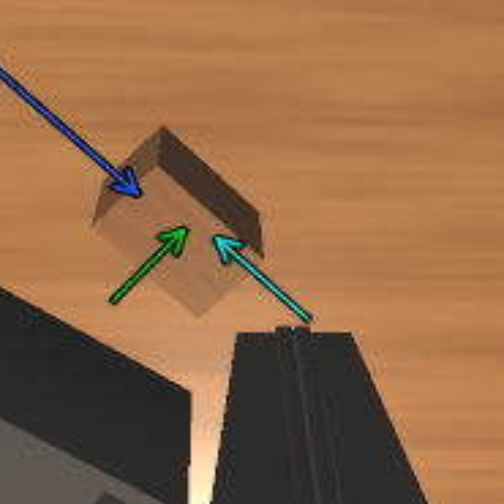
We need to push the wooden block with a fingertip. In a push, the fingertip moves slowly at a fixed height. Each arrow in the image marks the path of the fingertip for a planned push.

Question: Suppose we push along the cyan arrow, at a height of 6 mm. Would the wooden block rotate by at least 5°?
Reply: No.
